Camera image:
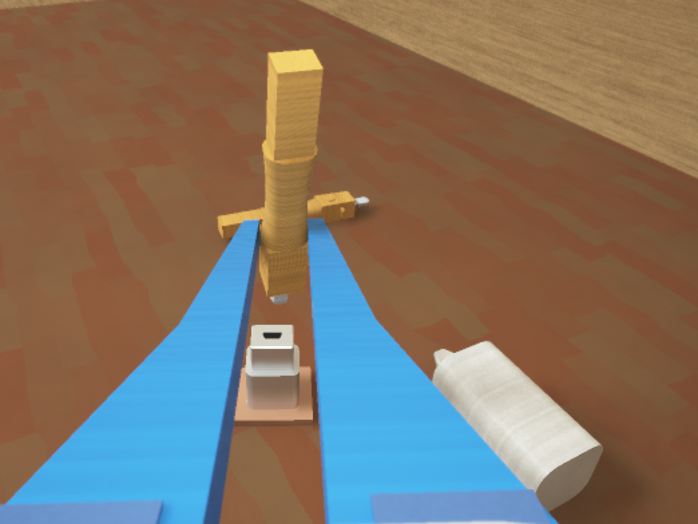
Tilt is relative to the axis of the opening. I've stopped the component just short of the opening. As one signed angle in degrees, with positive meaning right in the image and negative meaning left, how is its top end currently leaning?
2°
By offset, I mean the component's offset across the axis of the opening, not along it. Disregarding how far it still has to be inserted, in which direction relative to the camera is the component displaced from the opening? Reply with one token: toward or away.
toward
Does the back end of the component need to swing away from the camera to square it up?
Yes
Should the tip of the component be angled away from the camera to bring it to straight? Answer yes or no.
no
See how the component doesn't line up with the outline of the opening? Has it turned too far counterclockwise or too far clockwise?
counterclockwise
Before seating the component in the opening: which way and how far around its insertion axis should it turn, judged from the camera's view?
clockwise 15°
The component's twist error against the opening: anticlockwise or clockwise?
The twist error is anticlockwise.
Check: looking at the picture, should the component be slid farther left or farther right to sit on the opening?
Farther left
